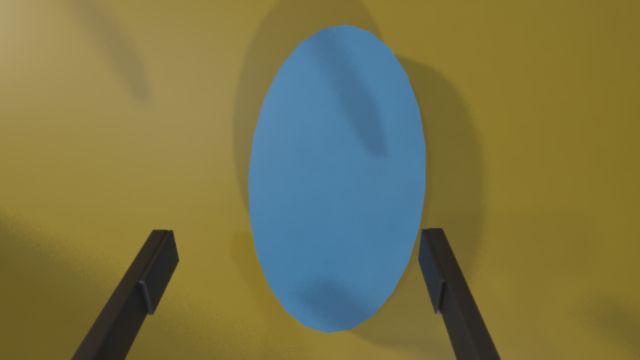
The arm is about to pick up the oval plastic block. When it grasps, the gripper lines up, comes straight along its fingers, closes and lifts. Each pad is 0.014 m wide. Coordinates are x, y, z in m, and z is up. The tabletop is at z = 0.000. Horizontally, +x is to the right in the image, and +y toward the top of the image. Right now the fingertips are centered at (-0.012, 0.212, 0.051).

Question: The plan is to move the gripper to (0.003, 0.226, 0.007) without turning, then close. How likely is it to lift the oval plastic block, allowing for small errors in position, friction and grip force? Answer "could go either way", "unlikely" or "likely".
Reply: likely

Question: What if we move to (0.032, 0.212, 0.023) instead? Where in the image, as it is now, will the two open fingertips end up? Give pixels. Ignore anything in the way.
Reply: (301, 232) and (507, 231)

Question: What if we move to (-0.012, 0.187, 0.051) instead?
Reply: (177, 311) and (418, 310)

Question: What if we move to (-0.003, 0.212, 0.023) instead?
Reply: (221, 232) and (427, 231)

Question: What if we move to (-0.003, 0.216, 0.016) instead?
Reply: (224, 220) and (423, 219)

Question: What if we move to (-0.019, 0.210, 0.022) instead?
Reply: (185, 235) and (389, 234)
